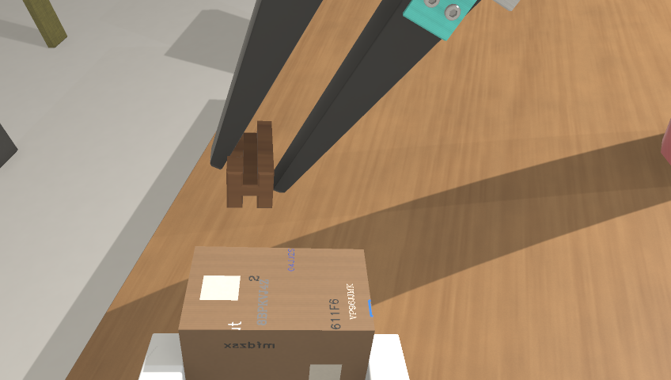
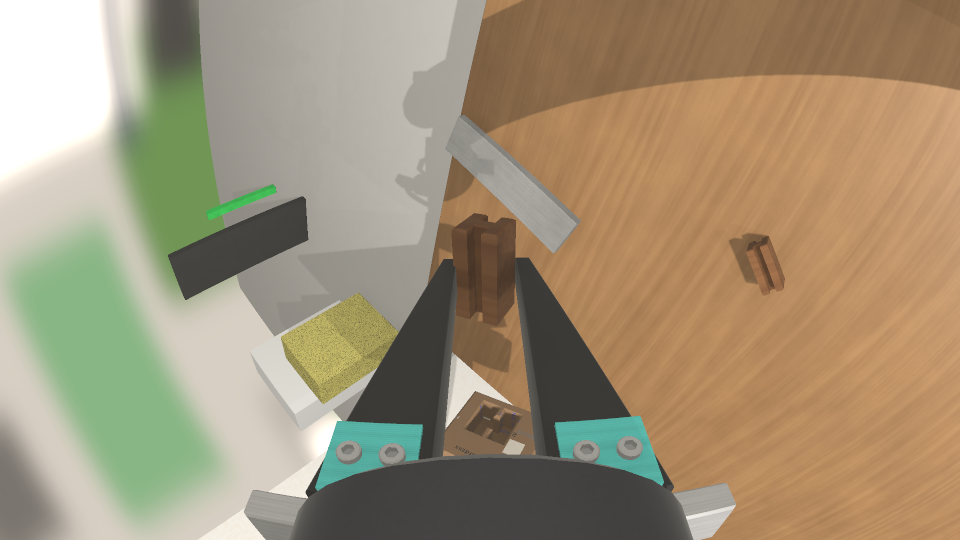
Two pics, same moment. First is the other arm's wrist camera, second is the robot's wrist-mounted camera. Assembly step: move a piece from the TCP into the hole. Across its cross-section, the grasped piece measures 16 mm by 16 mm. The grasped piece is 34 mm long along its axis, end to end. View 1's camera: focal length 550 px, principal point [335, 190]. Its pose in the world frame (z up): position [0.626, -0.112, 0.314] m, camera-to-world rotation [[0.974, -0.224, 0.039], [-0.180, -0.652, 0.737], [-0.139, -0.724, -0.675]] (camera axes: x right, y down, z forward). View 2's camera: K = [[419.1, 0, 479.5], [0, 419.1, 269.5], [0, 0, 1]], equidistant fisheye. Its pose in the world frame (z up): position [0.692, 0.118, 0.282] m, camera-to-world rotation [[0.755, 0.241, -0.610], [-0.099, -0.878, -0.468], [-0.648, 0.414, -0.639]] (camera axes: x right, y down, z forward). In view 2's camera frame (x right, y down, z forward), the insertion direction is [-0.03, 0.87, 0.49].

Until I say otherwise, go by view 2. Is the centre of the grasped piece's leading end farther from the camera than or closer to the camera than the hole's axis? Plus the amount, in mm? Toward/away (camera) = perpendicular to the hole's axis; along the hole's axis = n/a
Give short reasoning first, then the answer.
View 2: leading end at [485, 310], hole at [493, 421]
View 1: leading end at [250, 191], hole at [266, 312]
Let g be the gap along the axis, d the offset away from view 2's camera, and s the offset to the right in view 2
s ≈ -6.0 mm
In view 2 it looks 39.7 mm out along the axis: 0.65 g + 0.76 d + 0.02 s = 39.7
In view 1 it looks 40.6 mm out along the axis: 0.77 g - 0.59 d - 0.24 s = 40.6
Solving: g = 55.0 mm, d = 5.4 mm
Answer: farther, 5.4 mm
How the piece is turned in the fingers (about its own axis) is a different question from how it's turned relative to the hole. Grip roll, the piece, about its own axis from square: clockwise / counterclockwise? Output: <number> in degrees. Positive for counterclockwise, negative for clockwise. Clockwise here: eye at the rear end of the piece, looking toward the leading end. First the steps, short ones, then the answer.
Across its leading end, its midline runs from [468, 306] to [504, 315]
Square in the fingers, that would run from [465, 311] to [506, 310]
So it's rolled about 25° clockwise
Answer: -25
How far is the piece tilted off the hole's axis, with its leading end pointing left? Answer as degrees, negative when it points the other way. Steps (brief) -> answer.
Leading end at [485, 310]
30 mm back along its center line: [484, 234]
If it were straight, that would be at [489, 235]
The difference has a component of 5.2 px left
At about 3.03 px/mm, that's 5.2 / 3.03 = 1.7 mm
Its rear end leans asin(1.7 / 30) = 3° that way, so its leading end points right
Answer: -3
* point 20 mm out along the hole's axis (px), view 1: [269, 258]
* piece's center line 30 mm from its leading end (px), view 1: [250, 142]
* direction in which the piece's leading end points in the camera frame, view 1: [0.12, 0.63, -0.77]
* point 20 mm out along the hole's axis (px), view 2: [496, 390]
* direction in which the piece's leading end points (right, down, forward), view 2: [0.02, 0.88, 0.47]
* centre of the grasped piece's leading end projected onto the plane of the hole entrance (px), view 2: [480, 411]
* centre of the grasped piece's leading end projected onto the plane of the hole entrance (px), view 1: [236, 319]
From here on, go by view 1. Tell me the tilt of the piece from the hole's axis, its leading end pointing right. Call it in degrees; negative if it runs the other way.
+3
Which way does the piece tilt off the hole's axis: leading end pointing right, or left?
right
